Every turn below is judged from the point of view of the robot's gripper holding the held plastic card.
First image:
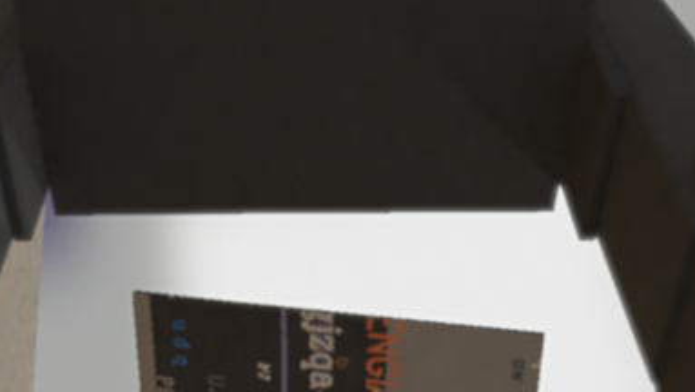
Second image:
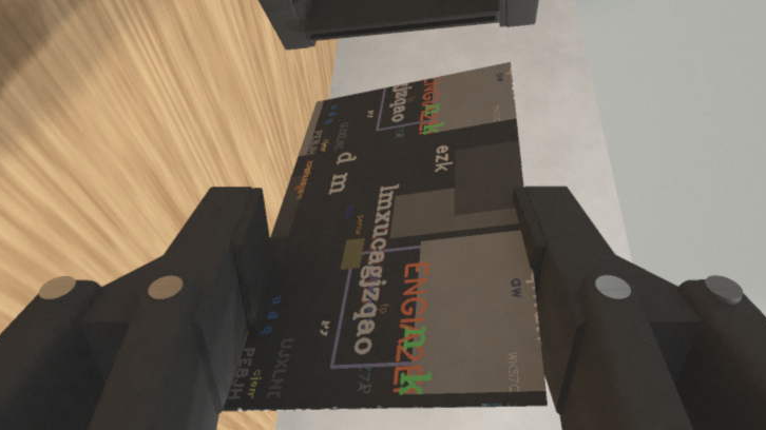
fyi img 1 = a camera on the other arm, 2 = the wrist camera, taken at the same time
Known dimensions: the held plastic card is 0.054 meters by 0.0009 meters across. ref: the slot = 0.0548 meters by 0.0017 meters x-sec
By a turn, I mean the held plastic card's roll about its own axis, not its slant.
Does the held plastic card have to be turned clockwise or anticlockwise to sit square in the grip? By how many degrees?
18 degrees clockwise
